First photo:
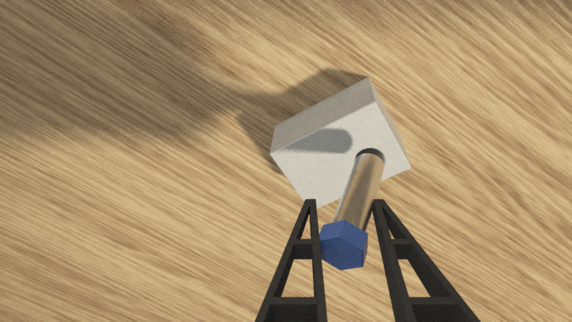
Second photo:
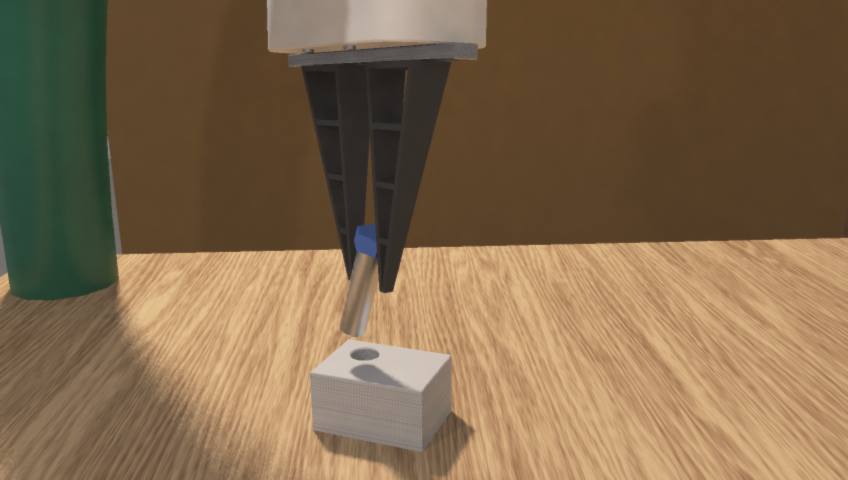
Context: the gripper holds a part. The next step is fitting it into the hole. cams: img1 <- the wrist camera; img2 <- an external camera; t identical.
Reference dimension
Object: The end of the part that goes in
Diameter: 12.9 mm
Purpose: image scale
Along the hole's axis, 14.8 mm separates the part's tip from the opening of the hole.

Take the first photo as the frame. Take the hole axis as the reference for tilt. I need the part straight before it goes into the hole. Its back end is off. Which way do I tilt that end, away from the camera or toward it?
Toward the camera.
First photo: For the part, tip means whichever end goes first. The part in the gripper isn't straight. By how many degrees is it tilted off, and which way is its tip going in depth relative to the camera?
2°, tip toward the camera
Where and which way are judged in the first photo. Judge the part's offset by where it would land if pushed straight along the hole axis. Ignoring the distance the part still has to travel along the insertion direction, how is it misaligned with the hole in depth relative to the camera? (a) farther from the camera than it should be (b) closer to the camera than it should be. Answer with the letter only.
b
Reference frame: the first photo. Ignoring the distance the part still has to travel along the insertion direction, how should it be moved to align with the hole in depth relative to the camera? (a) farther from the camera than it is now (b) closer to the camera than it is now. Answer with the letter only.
a
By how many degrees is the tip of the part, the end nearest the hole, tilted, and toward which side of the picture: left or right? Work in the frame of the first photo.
17° to the right
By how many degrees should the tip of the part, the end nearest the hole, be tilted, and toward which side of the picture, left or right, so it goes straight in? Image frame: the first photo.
17° to the left
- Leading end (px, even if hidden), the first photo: (370, 163)
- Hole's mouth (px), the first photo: (369, 161)
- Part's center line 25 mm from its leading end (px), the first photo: (357, 200)
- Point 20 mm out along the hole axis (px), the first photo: (373, 185)
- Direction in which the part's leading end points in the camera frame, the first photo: [0.34, -0.59, 0.73]
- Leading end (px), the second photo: (351, 331)
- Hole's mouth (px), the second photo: (365, 353)
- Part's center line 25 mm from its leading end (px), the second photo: (363, 286)
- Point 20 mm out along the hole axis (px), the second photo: (363, 315)
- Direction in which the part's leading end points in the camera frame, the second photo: [-0.25, 0.88, 0.41]
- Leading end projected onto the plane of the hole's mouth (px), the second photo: (352, 359)
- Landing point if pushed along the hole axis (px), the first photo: (366, 146)
